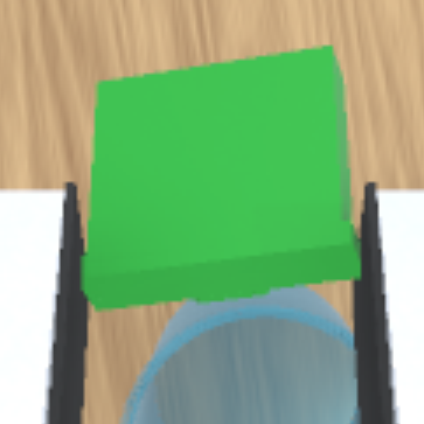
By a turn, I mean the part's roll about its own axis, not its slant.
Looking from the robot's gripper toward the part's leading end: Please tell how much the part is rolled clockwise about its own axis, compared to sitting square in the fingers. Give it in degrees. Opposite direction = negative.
-15

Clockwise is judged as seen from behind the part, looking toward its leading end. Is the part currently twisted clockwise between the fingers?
No

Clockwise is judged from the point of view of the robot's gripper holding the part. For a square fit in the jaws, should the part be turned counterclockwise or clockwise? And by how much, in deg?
15° clockwise
